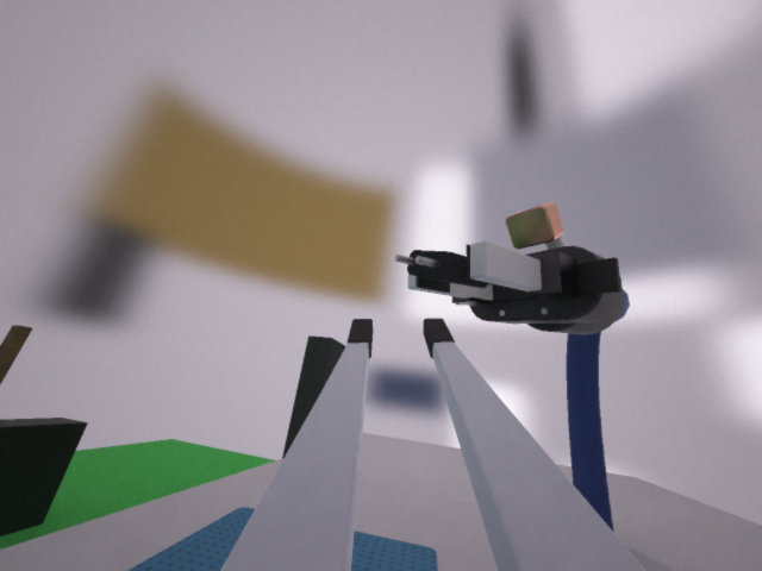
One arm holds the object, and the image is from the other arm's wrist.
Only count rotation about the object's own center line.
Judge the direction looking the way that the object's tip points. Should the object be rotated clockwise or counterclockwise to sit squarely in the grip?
Clockwise
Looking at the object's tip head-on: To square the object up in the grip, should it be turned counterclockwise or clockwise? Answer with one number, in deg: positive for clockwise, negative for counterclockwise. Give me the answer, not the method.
-15
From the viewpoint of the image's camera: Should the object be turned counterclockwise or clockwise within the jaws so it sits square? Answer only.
Counterclockwise
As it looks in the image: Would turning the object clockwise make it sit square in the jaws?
No
